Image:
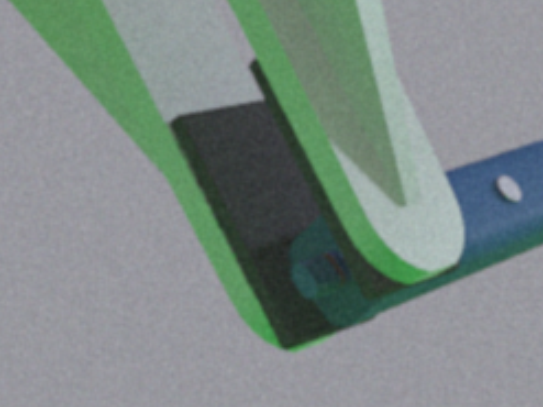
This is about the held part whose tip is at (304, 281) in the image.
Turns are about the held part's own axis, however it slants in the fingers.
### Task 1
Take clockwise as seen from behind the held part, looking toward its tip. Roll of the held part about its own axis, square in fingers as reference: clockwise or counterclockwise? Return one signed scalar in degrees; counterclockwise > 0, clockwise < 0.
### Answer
-9
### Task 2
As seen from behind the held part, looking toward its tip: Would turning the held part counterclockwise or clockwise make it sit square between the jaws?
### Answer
Counterclockwise
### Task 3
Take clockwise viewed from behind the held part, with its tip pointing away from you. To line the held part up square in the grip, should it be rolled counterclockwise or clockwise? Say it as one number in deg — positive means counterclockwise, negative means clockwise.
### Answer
9
